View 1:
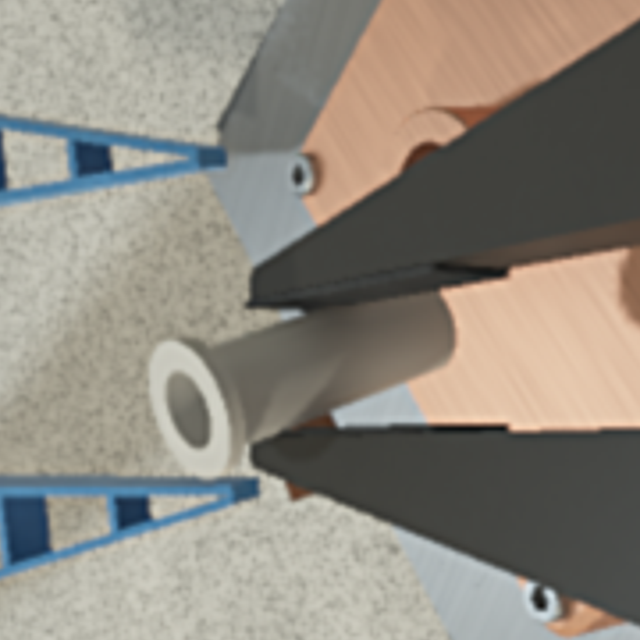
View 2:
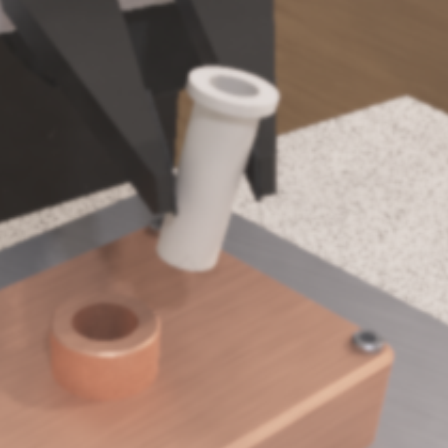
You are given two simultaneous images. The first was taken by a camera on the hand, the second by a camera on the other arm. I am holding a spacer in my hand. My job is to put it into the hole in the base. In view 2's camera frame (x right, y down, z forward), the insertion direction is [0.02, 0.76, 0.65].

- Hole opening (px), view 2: [104, 321]
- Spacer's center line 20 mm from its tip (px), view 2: [213, 157]
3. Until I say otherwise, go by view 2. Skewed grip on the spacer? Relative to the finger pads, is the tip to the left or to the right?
Left
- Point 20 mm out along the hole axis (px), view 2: [105, 228]
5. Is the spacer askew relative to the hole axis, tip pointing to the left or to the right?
Left
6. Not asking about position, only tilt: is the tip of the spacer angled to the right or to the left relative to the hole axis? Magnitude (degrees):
11 deg left
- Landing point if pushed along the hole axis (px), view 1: [483, 317]
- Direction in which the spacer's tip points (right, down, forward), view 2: [-0.17, 0.76, 0.63]
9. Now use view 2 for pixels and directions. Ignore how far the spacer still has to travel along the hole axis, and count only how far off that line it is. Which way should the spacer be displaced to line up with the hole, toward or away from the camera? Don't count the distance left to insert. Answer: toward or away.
toward
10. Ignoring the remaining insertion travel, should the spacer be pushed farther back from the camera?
No.
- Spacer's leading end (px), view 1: [422, 324]
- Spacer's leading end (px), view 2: [186, 254]
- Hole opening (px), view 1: [428, 193]
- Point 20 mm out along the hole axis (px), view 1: [294, 202]
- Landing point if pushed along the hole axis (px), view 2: [183, 295]
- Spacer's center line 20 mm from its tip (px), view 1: [285, 374]
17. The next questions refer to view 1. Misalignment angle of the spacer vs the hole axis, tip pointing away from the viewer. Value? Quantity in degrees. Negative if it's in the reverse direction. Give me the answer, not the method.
1
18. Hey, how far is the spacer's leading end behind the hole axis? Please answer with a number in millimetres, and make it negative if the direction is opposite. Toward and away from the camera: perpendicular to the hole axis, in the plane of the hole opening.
-8.7
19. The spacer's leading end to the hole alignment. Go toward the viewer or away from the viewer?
Away
